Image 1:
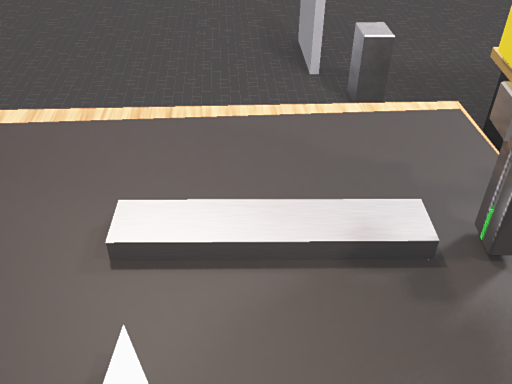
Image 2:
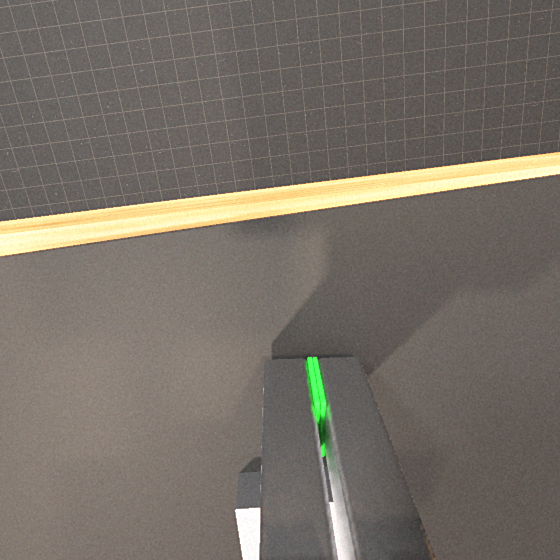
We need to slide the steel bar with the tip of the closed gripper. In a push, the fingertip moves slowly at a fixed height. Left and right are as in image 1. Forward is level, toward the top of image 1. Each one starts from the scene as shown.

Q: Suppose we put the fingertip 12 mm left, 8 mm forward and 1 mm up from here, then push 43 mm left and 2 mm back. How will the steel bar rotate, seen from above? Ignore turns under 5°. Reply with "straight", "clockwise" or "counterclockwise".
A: straight

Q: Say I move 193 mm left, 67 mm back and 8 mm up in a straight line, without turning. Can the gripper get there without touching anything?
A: No.

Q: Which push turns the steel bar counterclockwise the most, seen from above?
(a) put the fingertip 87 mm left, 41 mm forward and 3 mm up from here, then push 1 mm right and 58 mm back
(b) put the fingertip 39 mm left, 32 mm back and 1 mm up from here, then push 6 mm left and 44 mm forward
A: (b)
